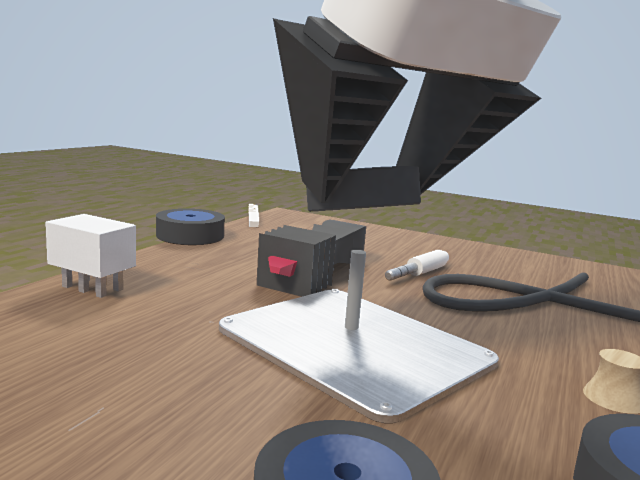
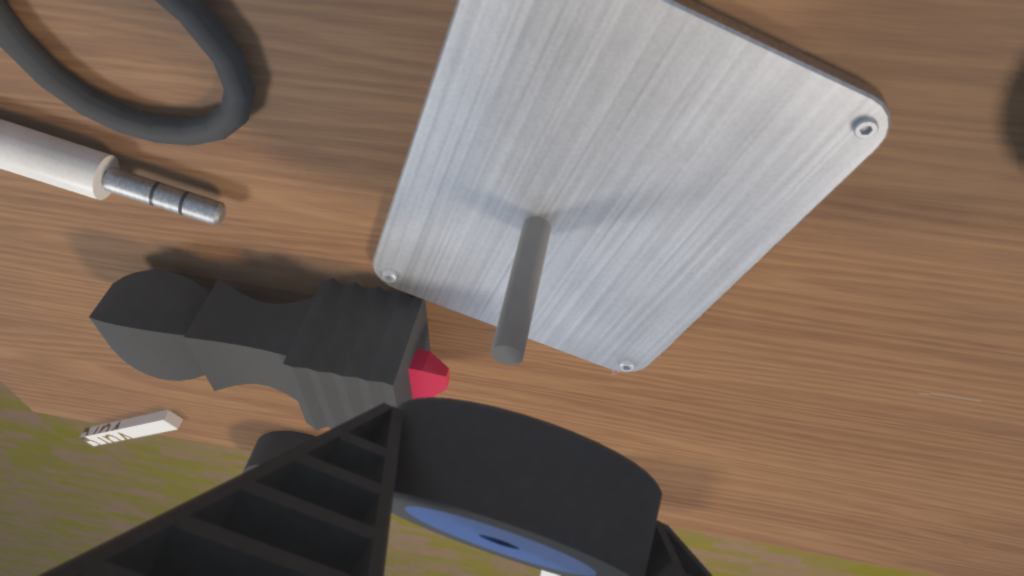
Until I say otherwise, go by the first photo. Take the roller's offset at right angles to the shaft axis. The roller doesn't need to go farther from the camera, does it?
Yes, it does.

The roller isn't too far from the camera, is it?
No, it isn't.

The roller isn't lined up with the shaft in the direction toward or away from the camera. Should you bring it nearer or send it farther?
Farther

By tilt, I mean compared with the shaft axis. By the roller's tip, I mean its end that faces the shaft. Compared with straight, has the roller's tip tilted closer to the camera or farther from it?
Closer to the camera.

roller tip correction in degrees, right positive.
-9.1

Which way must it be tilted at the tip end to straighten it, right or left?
left
